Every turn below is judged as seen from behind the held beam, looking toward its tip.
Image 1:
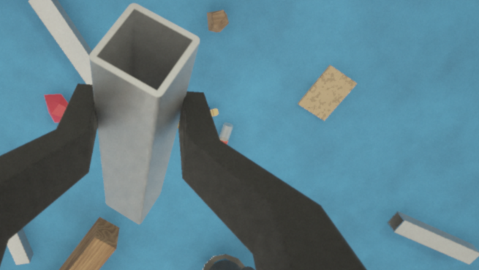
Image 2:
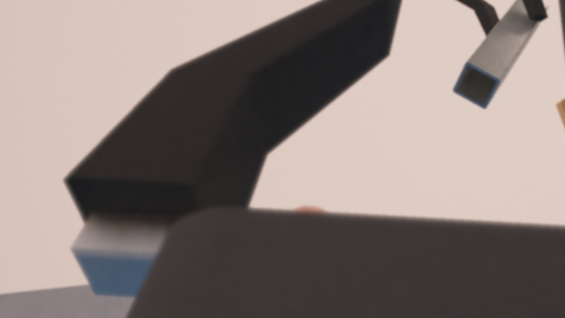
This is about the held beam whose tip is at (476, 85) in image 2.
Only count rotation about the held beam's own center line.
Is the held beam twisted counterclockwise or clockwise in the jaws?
Clockwise
